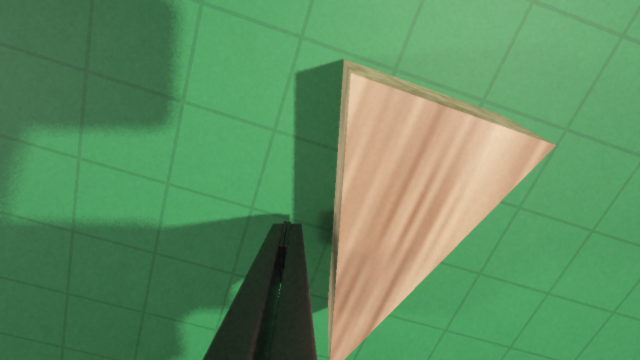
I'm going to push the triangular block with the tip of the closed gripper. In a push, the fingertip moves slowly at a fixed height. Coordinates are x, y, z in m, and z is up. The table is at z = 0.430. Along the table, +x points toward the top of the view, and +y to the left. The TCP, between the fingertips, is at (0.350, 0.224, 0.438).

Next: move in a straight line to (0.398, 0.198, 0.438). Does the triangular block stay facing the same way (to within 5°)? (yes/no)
no

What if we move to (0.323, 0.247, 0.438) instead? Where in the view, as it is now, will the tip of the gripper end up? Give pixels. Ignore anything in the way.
(228, 299)

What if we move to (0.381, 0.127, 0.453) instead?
(628, 173)

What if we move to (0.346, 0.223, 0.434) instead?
(293, 241)
